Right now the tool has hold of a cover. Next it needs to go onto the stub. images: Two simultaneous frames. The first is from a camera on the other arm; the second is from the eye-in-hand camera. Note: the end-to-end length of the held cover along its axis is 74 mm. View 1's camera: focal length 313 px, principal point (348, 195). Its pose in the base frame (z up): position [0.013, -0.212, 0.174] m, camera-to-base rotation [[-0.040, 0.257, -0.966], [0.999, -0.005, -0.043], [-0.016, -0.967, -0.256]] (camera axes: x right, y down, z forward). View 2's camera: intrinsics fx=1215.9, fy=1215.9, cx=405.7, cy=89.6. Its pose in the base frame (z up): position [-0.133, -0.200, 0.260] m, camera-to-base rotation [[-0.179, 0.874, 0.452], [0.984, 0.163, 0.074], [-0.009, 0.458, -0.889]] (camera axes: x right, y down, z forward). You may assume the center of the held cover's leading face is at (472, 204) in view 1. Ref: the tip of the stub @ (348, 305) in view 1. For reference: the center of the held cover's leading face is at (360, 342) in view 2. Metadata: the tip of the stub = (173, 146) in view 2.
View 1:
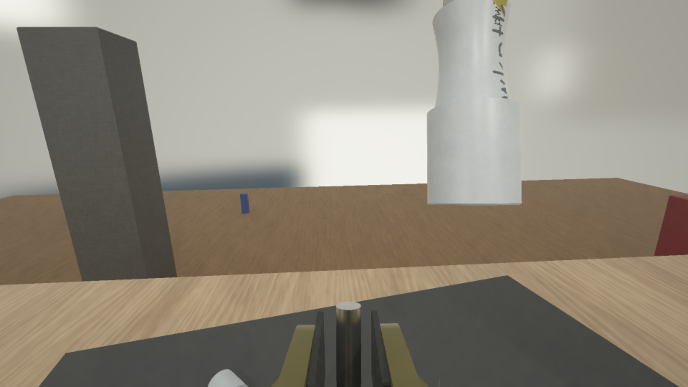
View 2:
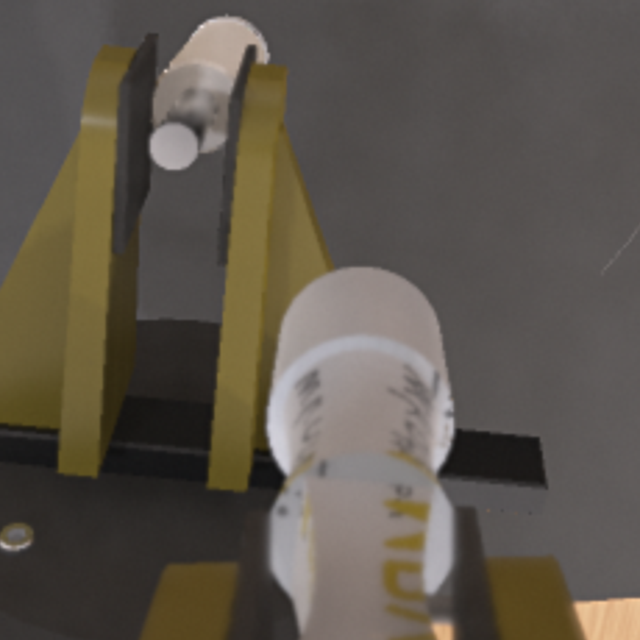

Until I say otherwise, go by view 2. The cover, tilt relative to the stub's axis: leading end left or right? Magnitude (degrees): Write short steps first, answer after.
Leading end at (360, 342)
30 mm back along its center line: (361, 485)
If it were straight, that would be at (361, 485)
The difference has a component of 0.0 px right
At about 11.72 px/mm, that's 0.0 / 11.72 = 0.0 mm
Its back end leans asin(0.0 / 30) = 0° that way
Answer: 0°
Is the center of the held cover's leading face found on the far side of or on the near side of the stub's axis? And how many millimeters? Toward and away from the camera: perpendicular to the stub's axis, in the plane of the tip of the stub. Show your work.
View 2: leading end at (360, 342), stub at (173, 146)
View 1: leading end at (472, 204), stub at (348, 305)
Let g be the gap along the axis, d the offset away from view 2's camera, and s the offset to the right in view 2
s ≈ 26.3 mm
In view 2 it looks 8.4 mm out along the axis: 0.28 g + 0.92 d - 0.29 s = 8.4
In view 1 it looks 19.1 mm out along the axis: 0.95 g - 0.31 d - 0.04 s = 19.1
Solving: g = 24.5 mm, d = 10.0 mm
Answer: far side, 10.0 mm
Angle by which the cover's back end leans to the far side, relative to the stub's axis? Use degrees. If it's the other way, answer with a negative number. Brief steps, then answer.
If it were straight, the cover would be seen about 23° from end-on
It's seen about 23° from end-on
Its back end leans 23 - 23 = 0°
Answer: 0
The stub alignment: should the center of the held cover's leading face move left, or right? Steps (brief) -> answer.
Leading end at (360, 342), stub at (173, 146)
Gap along the axis ≈ 24.4 mm
Pushed straight on, it lands at (359, 265)
Its miss has a component of 208.3 px right
Scale that way ≈ 7.92 px/mm
Offset = 208.3 / 7.92 = 26.3 mm
Answer: left
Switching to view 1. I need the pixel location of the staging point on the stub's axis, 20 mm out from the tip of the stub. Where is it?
(348, 222)
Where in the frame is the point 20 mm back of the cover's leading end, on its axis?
(470, 105)
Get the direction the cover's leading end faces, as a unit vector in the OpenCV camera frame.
[0.00, 1.00, -0.02]
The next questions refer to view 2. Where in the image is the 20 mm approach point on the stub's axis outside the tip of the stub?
(147, 192)
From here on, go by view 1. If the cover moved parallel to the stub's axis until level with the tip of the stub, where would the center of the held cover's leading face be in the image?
(473, 326)
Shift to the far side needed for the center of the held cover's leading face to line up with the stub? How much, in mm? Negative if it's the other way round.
+8.1
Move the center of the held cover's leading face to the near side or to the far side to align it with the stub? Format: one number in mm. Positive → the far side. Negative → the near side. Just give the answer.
+8.1
